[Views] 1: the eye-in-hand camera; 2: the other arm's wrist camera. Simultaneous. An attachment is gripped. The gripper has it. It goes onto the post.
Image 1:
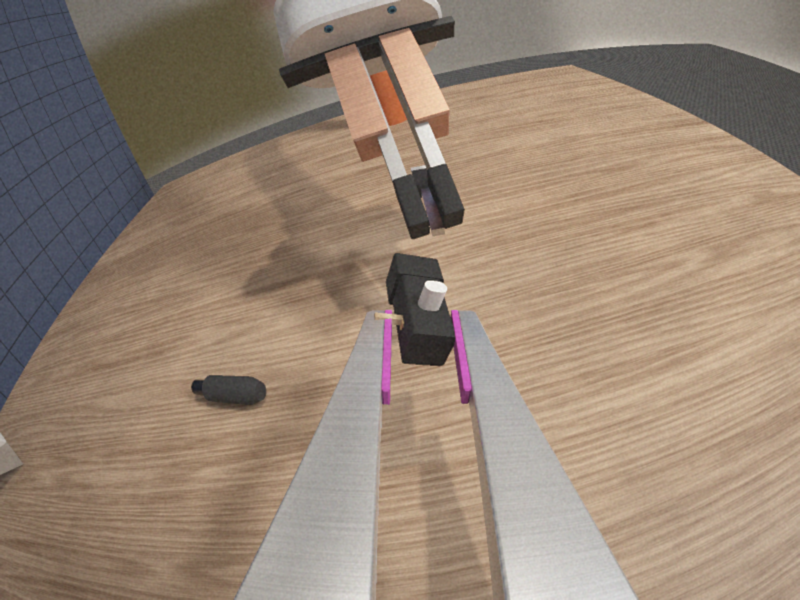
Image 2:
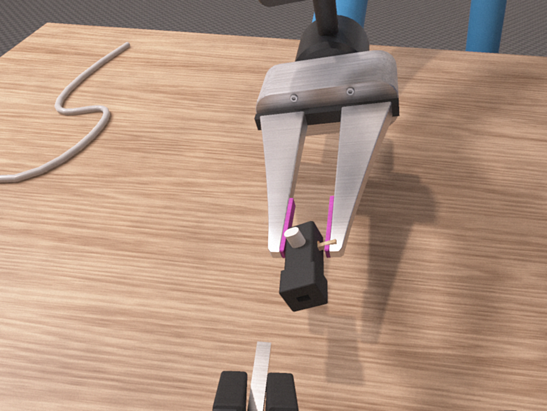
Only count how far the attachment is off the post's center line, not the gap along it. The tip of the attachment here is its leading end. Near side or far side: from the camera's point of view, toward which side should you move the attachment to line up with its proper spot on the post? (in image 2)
Near side
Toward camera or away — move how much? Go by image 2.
2.0 mm toward the camera.
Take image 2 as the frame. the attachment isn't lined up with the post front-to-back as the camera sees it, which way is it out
back, away from the camera
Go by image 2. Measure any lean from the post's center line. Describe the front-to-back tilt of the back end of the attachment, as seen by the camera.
Leaning away from the camera
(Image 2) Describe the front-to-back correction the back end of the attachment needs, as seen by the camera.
Leaning toward the camera
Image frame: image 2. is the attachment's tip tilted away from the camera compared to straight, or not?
no
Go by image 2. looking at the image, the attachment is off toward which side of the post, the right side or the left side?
the right side
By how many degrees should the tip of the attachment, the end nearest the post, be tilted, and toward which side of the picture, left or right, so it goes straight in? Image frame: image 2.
1.9° to the left
